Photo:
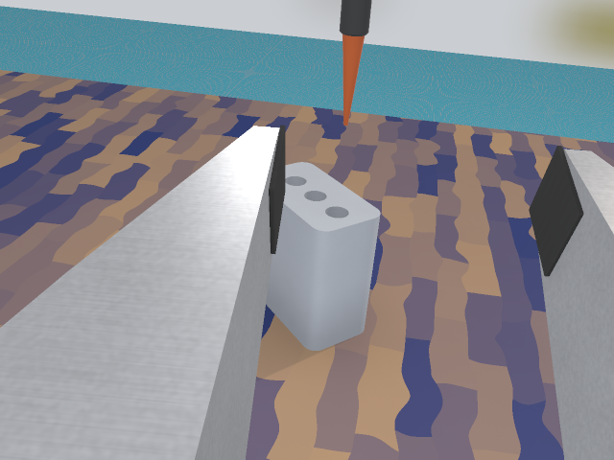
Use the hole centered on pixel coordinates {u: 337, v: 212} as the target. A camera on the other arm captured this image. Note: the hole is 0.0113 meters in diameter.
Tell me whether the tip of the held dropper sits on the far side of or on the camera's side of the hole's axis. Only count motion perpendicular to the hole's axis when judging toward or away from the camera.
far side
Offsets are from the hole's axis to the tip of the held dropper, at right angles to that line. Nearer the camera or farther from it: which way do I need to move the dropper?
Nearer the camera.
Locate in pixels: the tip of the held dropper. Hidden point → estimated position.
(345, 124)
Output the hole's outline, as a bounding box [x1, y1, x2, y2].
[325, 206, 348, 218]
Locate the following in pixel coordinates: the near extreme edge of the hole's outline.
(336, 218)
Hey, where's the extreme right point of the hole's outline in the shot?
(348, 213)
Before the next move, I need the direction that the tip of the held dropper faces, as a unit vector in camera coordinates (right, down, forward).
[-0.05, 0.86, 0.51]
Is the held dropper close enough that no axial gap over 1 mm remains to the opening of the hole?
no
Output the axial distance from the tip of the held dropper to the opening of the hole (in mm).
31.8 mm
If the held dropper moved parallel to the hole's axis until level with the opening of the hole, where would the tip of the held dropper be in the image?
(340, 182)
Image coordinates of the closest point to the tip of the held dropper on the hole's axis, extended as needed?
(343, 150)
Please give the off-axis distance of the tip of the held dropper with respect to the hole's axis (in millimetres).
31.5 mm
